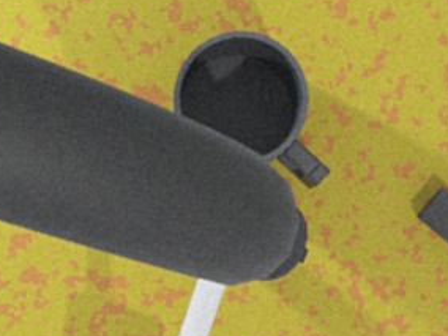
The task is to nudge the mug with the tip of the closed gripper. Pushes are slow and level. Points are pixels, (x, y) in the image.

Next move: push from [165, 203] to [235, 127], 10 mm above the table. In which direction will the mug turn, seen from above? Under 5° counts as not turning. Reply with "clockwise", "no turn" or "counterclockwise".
no turn
